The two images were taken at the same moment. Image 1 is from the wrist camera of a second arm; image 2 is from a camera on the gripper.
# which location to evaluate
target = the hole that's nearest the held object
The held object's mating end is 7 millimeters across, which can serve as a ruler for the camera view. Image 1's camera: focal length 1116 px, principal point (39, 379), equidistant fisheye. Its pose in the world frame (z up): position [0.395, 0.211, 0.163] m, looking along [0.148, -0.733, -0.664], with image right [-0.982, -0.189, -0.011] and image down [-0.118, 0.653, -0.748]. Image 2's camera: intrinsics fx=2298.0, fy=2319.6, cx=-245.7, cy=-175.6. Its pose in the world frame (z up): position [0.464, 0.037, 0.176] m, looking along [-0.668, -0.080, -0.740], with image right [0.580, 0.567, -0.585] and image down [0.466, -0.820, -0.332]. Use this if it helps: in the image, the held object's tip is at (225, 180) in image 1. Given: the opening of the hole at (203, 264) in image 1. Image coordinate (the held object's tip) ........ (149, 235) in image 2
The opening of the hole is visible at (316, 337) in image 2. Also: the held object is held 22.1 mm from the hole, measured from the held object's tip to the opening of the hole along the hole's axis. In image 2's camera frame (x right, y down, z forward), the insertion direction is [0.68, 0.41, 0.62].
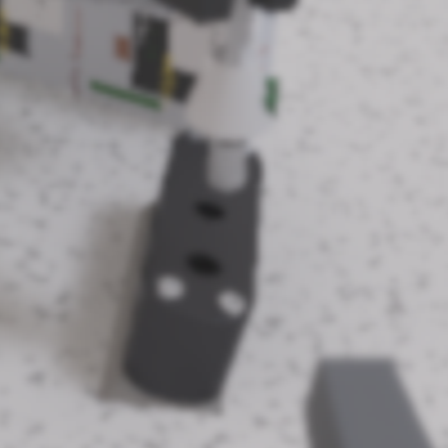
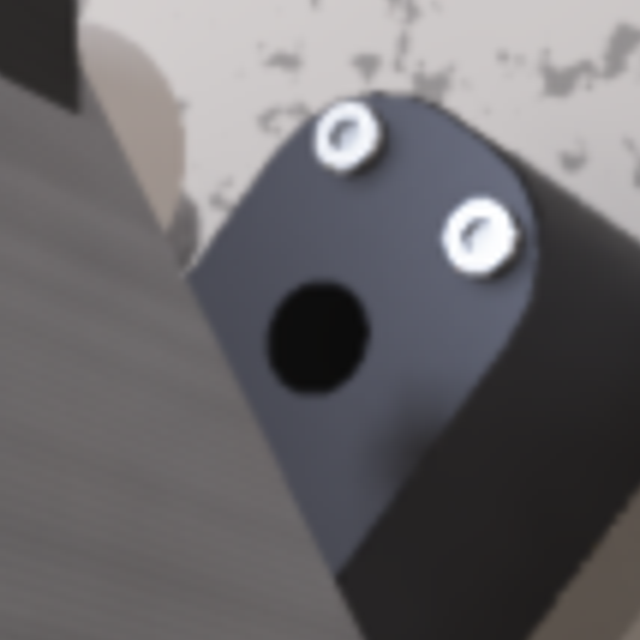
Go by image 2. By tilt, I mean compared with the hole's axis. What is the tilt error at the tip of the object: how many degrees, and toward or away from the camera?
11.5° away from the camera
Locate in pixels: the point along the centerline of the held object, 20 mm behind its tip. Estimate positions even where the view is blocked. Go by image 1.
(231, 94)
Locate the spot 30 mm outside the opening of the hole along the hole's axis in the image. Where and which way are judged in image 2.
(54, 201)
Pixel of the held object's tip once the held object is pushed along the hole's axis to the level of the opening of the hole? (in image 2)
(335, 333)
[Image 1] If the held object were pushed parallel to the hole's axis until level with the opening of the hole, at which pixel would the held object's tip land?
(198, 266)
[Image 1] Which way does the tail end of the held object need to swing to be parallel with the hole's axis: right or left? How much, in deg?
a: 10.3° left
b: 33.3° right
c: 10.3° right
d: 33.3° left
c
